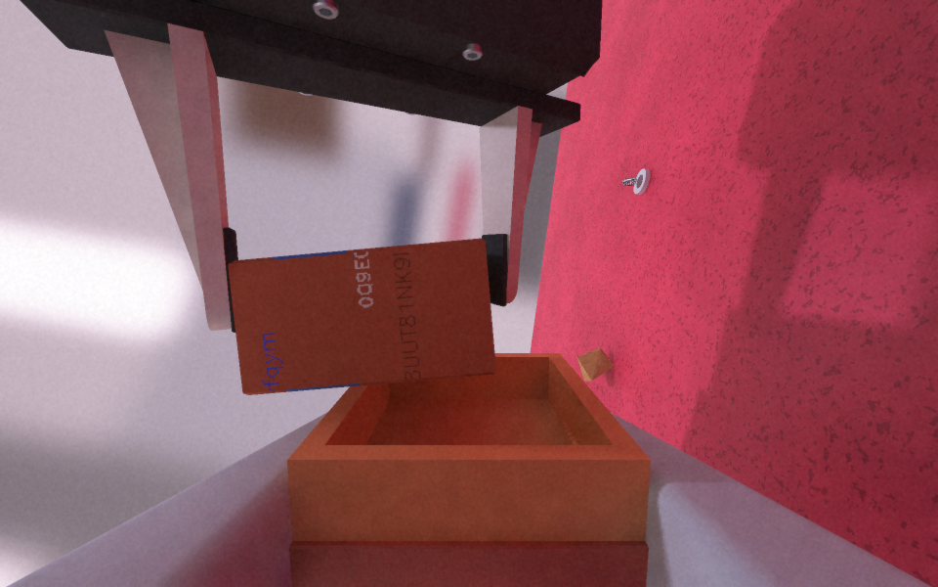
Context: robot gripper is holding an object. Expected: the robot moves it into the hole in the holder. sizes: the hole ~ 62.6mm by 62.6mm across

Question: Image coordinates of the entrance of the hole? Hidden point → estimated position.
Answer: [469, 388]
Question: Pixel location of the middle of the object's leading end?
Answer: [396, 357]
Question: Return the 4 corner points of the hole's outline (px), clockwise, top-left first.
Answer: [388, 357], [549, 357], [613, 445], [324, 445]
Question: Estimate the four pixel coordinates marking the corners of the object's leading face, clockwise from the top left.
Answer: [248, 395], [339, 347], [484, 335], [493, 374]
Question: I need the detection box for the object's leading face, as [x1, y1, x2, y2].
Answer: [248, 335, 493, 395]
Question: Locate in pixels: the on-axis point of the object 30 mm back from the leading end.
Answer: [386, 261]
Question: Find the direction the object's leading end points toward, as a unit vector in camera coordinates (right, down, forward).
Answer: [0.09, 1.00, 0.04]
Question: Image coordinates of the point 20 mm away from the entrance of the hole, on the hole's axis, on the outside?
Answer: [469, 323]
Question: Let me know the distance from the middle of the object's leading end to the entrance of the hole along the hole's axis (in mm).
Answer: 8.5 mm
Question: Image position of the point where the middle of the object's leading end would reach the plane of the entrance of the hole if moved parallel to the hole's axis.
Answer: [397, 383]
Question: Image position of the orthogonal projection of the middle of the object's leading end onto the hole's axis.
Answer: [469, 361]
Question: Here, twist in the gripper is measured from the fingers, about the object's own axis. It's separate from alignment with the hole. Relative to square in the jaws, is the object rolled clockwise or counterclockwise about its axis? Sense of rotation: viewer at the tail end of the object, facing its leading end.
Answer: Clockwise
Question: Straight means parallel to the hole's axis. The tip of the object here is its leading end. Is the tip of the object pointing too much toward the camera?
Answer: Yes
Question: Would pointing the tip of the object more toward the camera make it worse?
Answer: Yes
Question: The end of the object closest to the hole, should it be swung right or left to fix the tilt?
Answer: It should be swung left.
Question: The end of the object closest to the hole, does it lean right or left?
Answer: It leans right.
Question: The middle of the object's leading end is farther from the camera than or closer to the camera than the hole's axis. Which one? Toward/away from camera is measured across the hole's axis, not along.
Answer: Farther
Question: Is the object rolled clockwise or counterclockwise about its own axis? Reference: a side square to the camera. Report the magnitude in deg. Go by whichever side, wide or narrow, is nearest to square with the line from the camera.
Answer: Clockwise, 13°
